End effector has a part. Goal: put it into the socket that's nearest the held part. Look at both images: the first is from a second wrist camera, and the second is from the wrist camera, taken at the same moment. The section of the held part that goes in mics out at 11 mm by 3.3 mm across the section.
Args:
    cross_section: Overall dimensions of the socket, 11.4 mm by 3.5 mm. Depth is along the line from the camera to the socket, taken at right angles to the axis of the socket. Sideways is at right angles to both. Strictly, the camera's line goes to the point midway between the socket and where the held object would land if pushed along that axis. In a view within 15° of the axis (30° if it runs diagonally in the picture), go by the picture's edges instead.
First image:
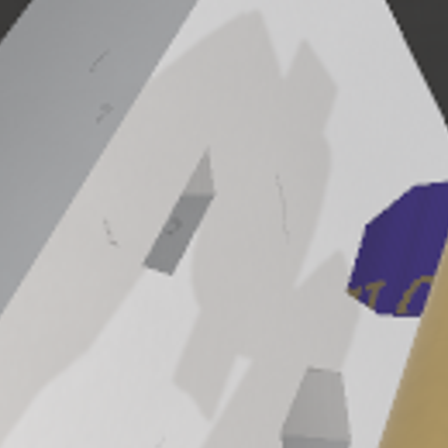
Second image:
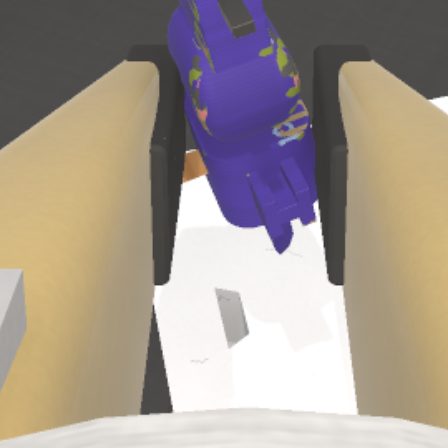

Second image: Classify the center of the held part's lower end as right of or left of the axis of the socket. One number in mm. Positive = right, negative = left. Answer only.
8
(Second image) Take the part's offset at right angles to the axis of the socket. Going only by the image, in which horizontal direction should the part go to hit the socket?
Leftward
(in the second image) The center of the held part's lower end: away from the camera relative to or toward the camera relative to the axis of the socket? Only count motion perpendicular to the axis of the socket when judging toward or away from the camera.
Away
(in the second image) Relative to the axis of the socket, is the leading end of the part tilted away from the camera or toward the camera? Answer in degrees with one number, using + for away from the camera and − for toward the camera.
-1
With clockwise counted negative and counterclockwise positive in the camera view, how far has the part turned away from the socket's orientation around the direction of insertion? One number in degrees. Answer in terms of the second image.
+6°
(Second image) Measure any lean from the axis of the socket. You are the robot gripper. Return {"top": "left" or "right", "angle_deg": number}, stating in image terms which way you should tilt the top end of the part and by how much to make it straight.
{"top": "right", "angle_deg": 6}
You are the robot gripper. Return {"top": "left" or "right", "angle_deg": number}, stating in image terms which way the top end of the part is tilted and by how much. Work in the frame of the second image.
{"top": "left", "angle_deg": 6}
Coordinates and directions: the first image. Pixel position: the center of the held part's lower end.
[361, 264]
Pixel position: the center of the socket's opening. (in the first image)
[185, 219]
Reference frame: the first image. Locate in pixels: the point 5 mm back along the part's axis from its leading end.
[413, 259]
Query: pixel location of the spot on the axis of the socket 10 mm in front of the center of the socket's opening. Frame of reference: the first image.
[289, 219]
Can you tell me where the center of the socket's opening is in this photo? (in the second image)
[232, 315]
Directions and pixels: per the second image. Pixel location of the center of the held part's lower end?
[279, 238]
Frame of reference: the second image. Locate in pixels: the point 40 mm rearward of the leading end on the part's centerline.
[223, 29]
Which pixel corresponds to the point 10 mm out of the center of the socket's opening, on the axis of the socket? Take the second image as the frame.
[226, 273]
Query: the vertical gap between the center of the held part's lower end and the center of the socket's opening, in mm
12 mm
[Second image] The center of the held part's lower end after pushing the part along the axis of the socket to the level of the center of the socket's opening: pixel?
[284, 287]
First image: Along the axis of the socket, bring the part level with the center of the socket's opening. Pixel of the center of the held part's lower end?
[243, 261]
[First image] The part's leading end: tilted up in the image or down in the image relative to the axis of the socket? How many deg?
Down, 5°
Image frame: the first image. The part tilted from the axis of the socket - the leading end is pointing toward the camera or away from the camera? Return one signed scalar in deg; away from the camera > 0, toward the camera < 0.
3
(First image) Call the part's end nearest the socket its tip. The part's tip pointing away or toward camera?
away
